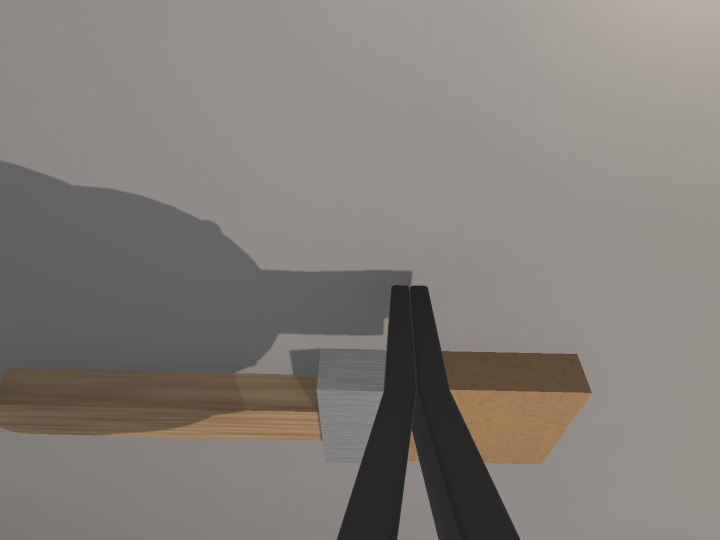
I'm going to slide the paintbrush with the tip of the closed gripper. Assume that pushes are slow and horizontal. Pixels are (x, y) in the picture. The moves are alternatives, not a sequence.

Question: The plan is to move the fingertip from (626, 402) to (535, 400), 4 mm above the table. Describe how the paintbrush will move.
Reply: It slides along with almost no turn.

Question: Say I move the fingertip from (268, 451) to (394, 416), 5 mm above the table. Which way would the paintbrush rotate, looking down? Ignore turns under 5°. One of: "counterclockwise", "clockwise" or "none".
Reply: counterclockwise

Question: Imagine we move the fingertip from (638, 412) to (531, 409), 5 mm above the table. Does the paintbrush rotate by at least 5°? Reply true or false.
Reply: false

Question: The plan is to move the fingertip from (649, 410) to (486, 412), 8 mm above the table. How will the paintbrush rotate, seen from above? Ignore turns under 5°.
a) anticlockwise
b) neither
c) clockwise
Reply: b

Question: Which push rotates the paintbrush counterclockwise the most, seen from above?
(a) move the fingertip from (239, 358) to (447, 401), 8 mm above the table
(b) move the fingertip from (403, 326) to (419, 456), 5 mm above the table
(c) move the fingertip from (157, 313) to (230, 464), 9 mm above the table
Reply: (c)
